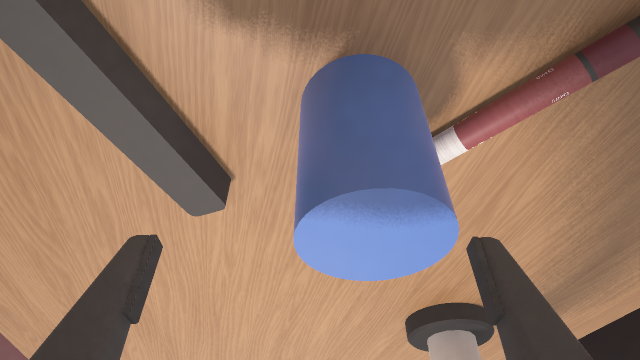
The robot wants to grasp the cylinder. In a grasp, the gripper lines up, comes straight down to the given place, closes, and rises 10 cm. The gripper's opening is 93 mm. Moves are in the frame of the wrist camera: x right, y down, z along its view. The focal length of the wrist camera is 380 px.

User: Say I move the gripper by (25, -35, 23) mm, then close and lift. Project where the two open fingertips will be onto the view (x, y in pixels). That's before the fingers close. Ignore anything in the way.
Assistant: (256, 133) and (513, 135)

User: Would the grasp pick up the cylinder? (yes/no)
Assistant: no
